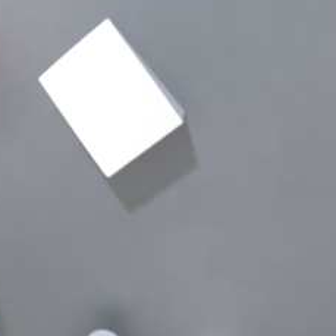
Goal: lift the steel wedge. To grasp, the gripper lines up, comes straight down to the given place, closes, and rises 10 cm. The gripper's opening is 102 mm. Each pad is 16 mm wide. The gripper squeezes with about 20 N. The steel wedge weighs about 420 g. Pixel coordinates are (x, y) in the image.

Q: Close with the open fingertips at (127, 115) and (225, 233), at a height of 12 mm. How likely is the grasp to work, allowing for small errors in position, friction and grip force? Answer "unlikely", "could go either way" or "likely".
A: unlikely
